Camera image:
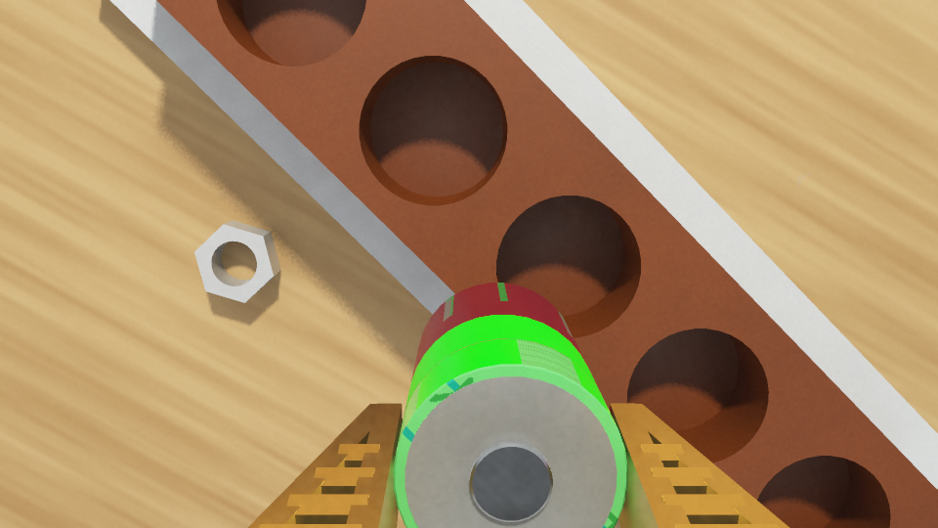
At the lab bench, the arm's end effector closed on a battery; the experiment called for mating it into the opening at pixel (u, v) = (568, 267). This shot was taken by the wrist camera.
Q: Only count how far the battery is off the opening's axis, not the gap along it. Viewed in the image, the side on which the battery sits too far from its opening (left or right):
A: Left

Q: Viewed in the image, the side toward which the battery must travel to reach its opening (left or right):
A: Right

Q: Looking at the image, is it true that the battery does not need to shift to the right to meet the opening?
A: No

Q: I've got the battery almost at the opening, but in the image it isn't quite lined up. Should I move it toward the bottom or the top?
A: top

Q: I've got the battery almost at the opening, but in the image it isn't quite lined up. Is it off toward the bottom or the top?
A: bottom
